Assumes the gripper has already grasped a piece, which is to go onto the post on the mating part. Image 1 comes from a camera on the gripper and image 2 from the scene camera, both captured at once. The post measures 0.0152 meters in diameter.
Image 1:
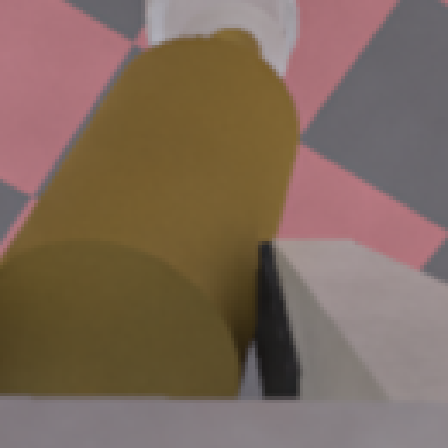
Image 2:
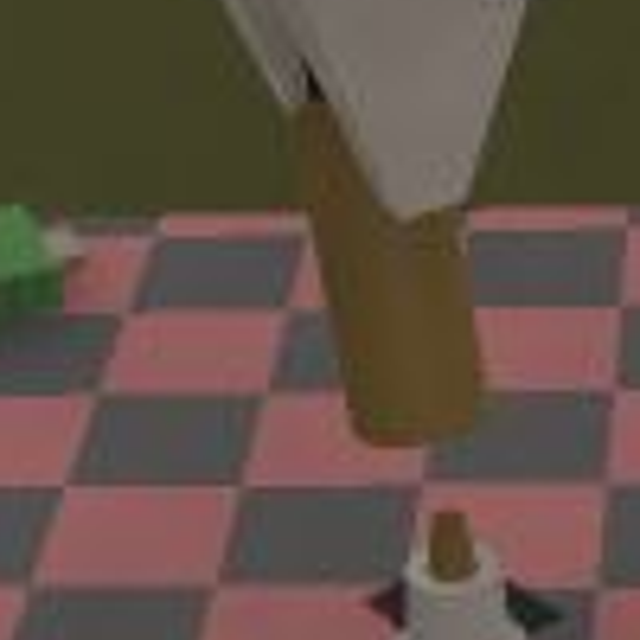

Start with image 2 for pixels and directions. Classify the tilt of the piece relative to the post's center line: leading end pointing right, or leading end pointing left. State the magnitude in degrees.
6° right

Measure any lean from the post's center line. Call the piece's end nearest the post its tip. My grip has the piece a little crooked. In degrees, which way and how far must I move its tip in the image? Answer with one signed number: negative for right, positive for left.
6°

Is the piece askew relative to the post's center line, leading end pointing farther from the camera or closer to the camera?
Closer

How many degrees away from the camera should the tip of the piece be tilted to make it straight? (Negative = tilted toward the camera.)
11°

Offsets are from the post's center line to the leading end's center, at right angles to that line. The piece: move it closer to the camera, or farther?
Closer

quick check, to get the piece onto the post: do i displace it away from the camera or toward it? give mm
toward the camera, 4.2 mm

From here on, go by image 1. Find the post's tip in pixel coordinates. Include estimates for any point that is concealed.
[237, 80]

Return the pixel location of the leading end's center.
[201, 128]

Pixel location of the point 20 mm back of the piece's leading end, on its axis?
[167, 208]

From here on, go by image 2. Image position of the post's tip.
[448, 518]

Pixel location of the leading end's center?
[422, 421]

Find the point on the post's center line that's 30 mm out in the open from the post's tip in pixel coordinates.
[432, 334]

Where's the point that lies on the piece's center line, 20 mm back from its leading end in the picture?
[396, 289]

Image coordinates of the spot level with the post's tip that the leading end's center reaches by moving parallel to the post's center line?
[429, 503]

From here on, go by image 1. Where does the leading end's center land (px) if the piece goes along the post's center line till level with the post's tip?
[194, 85]
